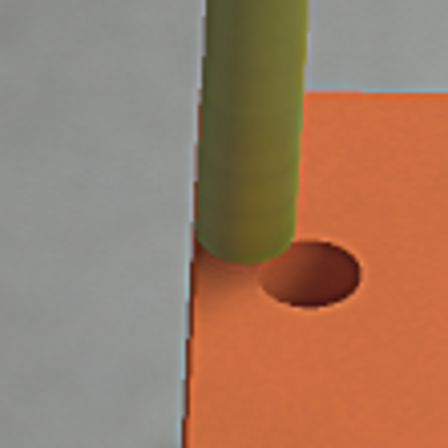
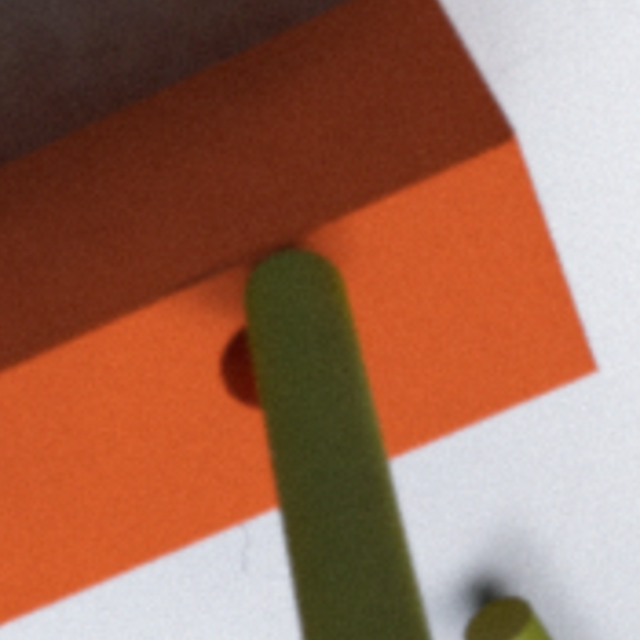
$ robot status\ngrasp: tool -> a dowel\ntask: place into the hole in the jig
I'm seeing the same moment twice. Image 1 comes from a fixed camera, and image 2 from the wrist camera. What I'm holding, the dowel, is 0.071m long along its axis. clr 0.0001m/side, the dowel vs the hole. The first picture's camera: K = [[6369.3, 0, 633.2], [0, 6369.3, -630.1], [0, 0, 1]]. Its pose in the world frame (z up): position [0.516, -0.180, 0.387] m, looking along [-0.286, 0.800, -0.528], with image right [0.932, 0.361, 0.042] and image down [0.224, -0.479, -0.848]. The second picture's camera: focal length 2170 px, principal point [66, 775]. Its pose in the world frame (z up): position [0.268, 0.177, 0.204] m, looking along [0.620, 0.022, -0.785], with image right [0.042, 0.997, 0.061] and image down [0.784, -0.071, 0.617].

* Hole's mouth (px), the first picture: [309, 273]
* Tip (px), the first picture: [244, 228]
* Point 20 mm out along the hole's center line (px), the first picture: [313, 85]
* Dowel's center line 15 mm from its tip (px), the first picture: [252, 94]
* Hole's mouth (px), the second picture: [271, 363]
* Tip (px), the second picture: [294, 297]
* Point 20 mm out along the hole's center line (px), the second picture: [306, 485]
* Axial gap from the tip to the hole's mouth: 1 mm
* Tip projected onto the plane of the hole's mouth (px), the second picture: [292, 289]
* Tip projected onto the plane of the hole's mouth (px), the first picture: [244, 241]
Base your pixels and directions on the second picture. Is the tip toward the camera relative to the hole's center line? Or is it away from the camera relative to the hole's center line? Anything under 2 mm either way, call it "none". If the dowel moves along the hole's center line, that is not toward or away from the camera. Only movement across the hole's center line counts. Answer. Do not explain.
Toward
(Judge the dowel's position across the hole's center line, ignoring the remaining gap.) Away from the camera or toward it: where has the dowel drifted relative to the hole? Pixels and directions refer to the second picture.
Toward it
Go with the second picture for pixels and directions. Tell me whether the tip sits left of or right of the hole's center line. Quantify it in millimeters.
Right, 3 mm
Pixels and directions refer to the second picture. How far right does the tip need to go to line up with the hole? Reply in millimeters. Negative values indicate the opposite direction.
-3
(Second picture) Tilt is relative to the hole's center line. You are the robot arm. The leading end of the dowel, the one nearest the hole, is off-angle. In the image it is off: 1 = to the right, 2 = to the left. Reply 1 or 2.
1
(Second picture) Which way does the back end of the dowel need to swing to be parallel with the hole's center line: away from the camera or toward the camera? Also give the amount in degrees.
Toward, 2 degrees
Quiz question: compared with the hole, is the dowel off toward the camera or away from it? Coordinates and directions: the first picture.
Away from it
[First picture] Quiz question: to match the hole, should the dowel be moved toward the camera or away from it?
Toward it
